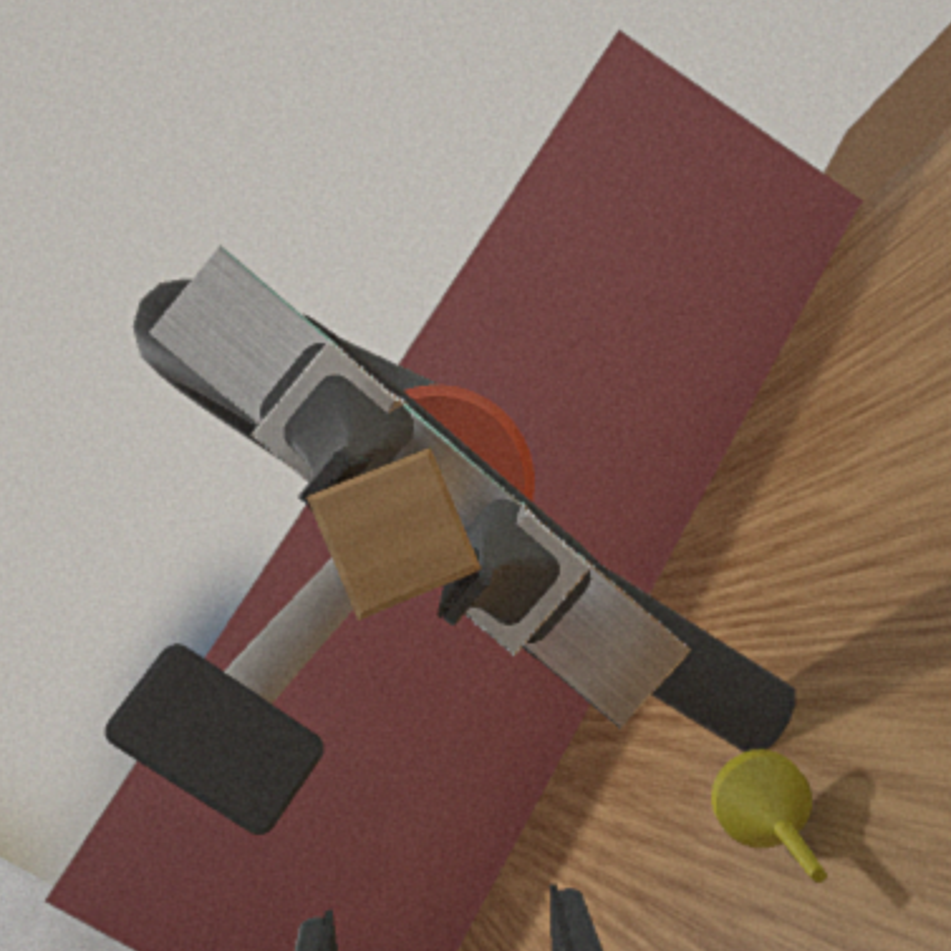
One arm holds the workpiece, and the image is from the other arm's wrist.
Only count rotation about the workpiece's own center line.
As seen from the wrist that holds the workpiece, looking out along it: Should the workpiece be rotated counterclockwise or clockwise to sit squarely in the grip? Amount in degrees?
27° clockwise
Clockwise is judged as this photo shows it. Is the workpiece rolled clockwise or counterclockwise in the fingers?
Clockwise
